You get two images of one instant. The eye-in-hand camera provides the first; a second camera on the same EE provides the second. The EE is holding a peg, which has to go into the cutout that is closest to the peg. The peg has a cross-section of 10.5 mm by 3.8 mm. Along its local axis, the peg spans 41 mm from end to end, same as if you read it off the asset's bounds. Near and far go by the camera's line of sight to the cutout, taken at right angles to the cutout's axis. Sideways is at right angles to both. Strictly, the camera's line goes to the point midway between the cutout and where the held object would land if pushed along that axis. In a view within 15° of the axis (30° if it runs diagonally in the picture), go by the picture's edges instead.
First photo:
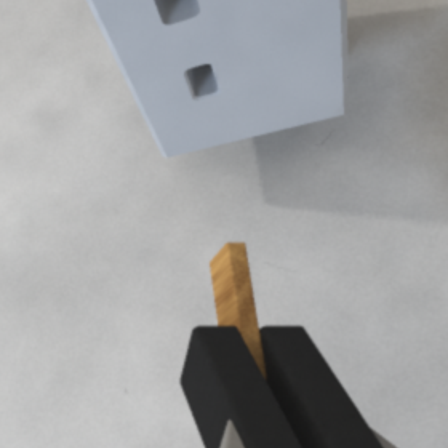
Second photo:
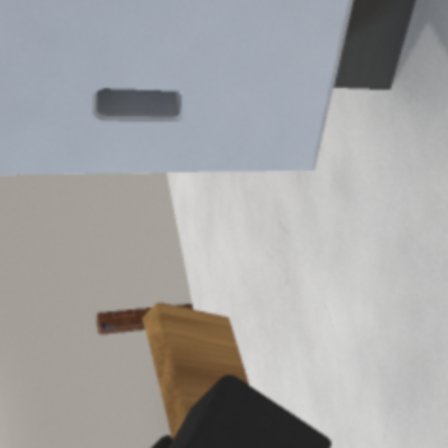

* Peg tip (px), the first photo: [226, 253]
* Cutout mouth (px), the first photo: [202, 82]
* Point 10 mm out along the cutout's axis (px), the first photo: [208, 120]
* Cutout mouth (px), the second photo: [140, 105]
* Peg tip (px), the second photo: [187, 318]
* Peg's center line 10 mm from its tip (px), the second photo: [204, 379]
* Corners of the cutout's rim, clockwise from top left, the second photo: [96, 90], [183, 93], [181, 119], [97, 118]
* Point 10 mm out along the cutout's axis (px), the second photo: [153, 149]
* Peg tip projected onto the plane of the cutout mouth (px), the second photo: [129, 106]
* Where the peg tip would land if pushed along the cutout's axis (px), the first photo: [200, 79]

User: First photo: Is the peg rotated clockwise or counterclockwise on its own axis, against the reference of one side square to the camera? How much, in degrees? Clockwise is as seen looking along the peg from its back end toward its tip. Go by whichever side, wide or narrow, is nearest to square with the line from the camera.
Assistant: Clockwise, 22.8 deg

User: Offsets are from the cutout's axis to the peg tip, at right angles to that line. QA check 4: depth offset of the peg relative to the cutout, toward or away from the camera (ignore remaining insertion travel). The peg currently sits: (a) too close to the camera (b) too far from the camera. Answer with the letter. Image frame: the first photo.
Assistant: a

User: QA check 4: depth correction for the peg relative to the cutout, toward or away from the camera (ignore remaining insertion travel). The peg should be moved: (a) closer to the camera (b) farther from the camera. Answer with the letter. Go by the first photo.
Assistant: b

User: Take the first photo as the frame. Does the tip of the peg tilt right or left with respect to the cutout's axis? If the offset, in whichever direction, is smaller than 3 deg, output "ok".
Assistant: ok

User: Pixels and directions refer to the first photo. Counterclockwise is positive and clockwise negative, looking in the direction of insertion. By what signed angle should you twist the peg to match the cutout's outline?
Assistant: +28.1°

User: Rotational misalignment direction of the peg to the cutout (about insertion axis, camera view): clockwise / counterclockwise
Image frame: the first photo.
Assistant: clockwise
